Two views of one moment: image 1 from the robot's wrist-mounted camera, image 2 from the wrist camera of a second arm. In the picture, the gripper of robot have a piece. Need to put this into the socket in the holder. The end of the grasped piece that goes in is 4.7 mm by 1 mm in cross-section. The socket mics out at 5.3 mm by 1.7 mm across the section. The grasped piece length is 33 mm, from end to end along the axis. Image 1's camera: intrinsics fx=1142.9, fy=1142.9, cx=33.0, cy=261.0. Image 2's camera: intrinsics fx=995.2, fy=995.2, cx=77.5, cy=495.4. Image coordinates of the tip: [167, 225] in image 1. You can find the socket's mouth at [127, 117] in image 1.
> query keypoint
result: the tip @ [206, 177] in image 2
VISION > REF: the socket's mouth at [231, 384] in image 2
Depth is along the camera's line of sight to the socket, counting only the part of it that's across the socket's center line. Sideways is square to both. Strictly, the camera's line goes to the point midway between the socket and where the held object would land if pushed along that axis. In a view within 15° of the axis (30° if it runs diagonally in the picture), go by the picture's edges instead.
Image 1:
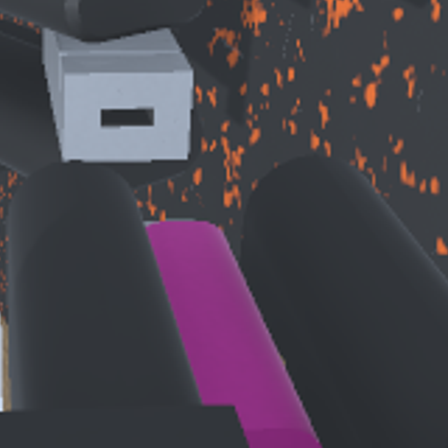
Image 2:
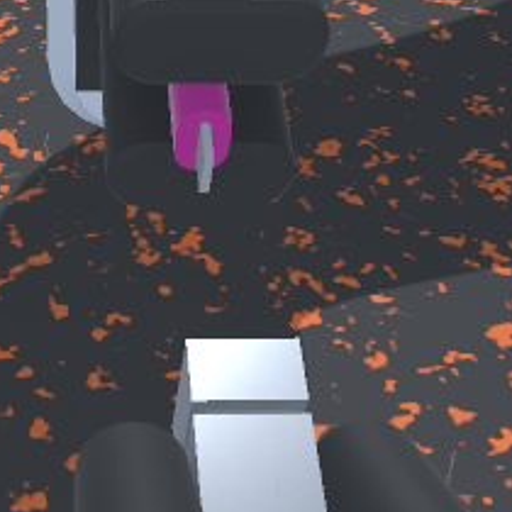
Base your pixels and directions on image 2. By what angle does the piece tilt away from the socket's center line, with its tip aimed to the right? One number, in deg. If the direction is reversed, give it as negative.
0

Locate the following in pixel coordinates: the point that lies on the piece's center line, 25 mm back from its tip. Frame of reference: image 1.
[227, 391]

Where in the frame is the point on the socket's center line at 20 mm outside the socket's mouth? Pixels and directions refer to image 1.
[155, 194]

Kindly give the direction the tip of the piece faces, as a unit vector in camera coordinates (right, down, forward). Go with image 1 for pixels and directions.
[-0.05, -0.46, 0.89]

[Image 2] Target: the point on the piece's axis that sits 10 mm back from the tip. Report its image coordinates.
[199, 113]

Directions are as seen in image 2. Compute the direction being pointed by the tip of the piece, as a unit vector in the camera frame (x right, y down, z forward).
[0.01, 0.87, -0.50]

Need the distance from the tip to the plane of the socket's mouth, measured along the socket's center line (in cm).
2.70 cm

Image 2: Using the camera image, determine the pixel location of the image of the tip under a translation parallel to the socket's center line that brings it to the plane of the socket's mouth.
[229, 384]

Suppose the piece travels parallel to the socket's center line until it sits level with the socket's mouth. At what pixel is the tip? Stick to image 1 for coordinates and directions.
[127, 116]
